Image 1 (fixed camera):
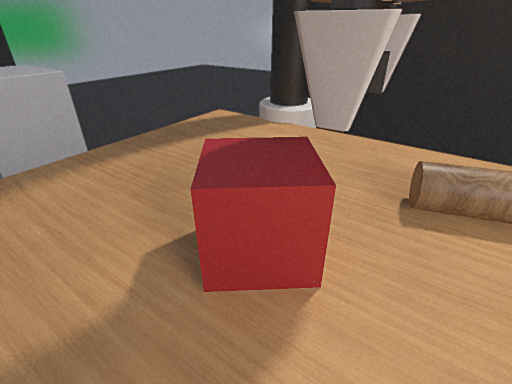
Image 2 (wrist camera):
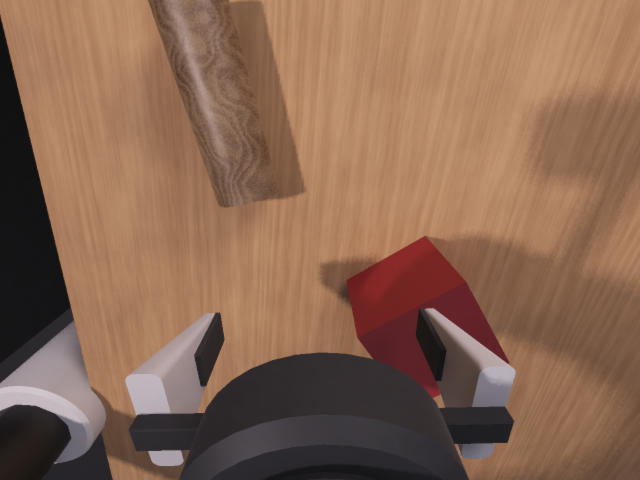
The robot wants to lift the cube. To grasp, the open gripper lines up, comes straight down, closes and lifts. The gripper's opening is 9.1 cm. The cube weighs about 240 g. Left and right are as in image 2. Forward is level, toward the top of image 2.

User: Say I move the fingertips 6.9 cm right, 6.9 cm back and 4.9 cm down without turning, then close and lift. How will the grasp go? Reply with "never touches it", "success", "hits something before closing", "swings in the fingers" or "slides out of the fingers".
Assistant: slides out of the fingers

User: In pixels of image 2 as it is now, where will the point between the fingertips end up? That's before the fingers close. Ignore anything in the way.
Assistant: [418, 360]

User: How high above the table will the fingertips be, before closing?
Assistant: 3.2 cm

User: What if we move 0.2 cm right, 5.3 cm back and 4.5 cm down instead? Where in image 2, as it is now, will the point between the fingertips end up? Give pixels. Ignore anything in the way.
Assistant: [322, 347]
